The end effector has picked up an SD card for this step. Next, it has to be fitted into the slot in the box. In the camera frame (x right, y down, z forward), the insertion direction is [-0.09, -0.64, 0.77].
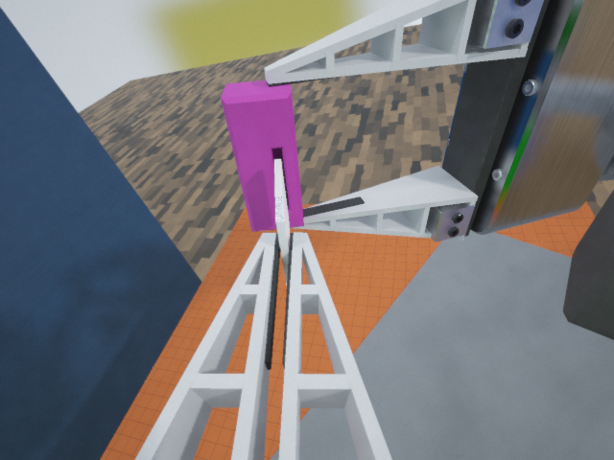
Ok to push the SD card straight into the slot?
Yes. It's lined up and straight, so guide it straight in.

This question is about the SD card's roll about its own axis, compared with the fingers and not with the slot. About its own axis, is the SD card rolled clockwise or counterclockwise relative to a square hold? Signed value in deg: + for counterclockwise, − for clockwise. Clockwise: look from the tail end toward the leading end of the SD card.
3
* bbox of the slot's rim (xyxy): [271, 148, 289, 211]
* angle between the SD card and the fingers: 12°
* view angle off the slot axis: 31°
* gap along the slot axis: 5 mm
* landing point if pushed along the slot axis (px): (281, 183)
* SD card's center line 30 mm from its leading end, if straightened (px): (285, 251)
